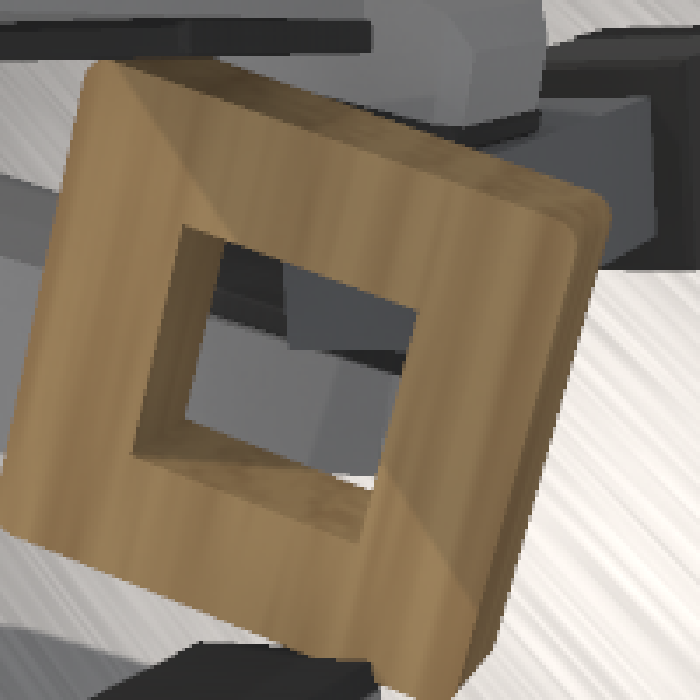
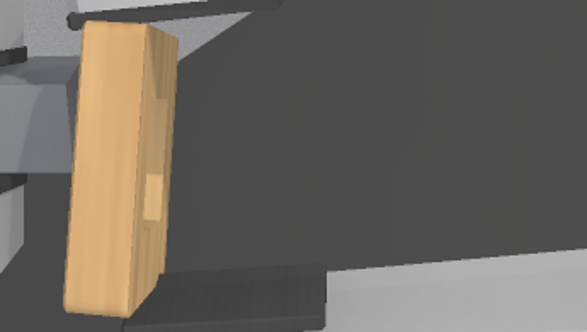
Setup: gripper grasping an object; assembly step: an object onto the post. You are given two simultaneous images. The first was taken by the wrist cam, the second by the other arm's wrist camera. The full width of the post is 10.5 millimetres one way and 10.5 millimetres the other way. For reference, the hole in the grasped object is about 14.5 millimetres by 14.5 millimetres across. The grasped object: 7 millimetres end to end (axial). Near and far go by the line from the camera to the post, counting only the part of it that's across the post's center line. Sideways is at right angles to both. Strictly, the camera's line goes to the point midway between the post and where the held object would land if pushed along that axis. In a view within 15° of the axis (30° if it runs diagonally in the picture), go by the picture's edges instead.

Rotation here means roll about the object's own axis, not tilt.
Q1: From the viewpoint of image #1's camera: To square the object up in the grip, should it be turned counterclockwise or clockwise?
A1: counterclockwise
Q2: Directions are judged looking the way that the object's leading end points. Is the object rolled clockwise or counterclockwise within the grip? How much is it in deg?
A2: 20° clockwise
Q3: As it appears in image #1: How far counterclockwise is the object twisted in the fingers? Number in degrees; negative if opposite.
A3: -20
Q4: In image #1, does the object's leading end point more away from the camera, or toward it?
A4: away
